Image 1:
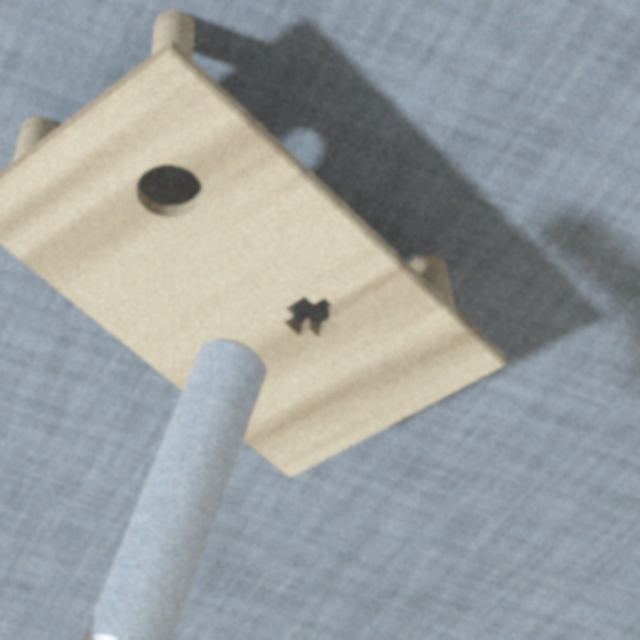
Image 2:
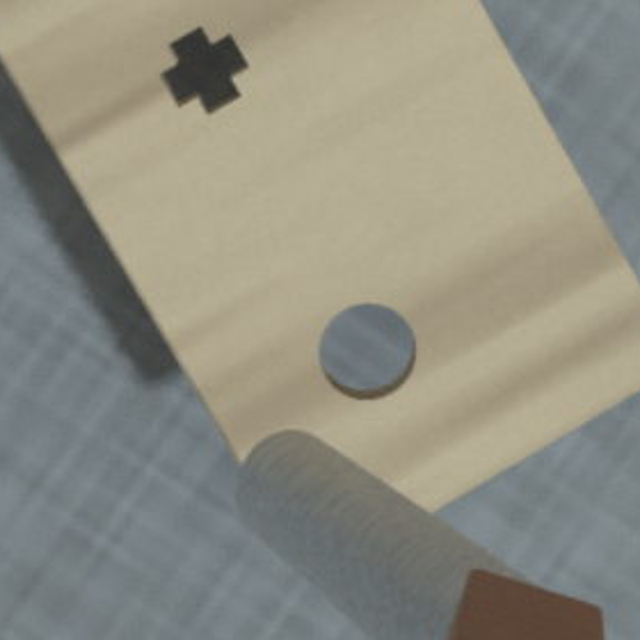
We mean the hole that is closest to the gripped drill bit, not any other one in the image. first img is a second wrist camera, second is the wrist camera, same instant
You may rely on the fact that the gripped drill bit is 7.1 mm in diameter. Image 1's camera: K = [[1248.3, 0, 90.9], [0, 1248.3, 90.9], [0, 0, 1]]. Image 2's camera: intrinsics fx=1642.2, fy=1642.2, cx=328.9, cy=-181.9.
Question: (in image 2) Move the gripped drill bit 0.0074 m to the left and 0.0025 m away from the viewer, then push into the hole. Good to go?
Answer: No. That move goes the wrong way. Tilt the gripped drill bit's back end 21° to the left and 5° away from the viewer, pivoting on its leading end. Move the gripped drill bit 0.0074 m to the right and 0.0025 m away from the viewer. Then guide it straight in.
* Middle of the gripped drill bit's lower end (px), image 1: (235, 356)
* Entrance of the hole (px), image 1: (169, 191)
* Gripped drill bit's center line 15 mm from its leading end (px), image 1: (185, 486)
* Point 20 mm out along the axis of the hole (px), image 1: (161, 308)
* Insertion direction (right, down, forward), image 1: [0.09, -0.56, 0.83]
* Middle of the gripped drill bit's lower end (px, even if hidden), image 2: (283, 483)
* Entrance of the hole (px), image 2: (367, 351)
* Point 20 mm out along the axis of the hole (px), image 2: (390, 456)
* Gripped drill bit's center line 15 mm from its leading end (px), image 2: (380, 558)
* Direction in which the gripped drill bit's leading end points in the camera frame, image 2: [-0.39, 0.09, 0.92]
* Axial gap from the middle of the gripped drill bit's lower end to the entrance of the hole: 0.0268 m
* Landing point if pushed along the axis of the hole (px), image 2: (273, 336)
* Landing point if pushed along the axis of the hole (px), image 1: (234, 191)
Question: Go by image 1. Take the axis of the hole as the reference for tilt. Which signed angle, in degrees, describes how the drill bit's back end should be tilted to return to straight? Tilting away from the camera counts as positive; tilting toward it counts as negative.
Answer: -12°
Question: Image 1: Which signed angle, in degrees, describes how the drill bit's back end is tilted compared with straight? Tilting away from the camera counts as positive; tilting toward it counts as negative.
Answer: +12°
